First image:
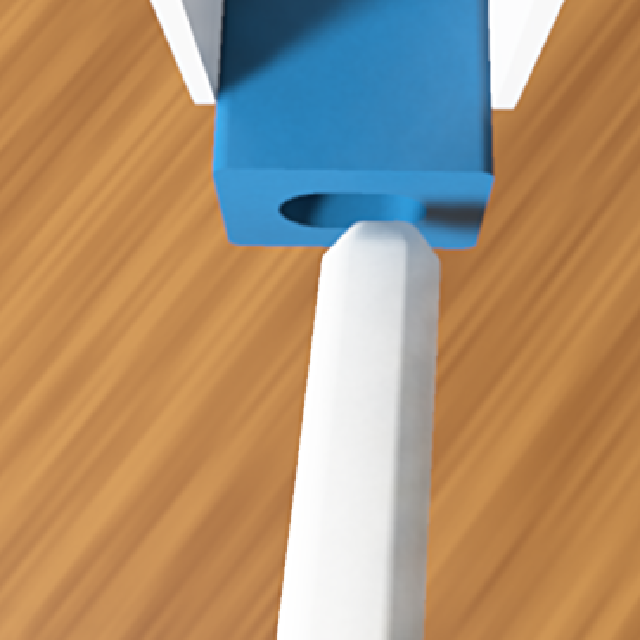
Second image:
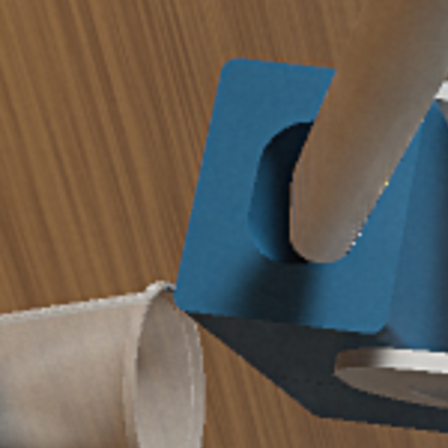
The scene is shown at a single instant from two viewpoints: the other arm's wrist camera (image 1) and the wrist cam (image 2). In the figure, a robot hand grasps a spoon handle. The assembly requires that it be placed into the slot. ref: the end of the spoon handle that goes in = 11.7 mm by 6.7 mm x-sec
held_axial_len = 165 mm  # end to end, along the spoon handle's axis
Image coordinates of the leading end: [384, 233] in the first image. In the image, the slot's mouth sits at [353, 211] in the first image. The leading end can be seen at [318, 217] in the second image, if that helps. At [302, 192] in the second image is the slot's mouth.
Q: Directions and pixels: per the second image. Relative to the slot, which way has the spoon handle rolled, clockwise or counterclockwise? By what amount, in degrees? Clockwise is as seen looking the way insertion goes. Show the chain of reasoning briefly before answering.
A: Across its leading end, its midline runs from [299, 215] to [338, 218]
Matched to the slot, that would run from [299, 213] to [338, 220]
So it's rolled about 8° counterclockwise
Final answer: counterclockwise, 8°
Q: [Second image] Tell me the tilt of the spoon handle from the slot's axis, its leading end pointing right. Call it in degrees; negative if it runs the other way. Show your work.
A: Leading end at [318, 217]
50 mm back along its center line: [396, 58]
If it were straight, that would be at [189, 64]
The difference has a component of 197.9 px right
At about 11.97 px/mm, that's 197.9 / 11.97 = 16.5 mm
Its back end leans asin(16.5 / 50) = 19° that way, so its leading end points left
Final answer: -19
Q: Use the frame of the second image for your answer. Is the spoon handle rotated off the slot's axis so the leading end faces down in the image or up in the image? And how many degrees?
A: down, 1°
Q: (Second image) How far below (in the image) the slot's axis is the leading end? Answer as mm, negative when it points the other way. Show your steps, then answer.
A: Leading end at [318, 217], slot at [302, 192]
Gap along the axis ≈ 3.6 mm
Pushed straight in, it lands at [326, 225]
Its miss has a component of 33.5 px down in the image
Scale that way ≈ 9.34 px/mm
Offset = 33.5 / 9.34 = 3.6 mm
Final answer: 3.6
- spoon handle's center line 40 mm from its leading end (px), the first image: [352, 613]
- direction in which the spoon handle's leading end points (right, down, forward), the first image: [0.06, -0.75, 0.66]
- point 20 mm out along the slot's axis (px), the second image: [257, 138]
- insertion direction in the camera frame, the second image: [0.05, 0.34, 0.94]
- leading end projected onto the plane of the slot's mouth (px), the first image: [384, 201]
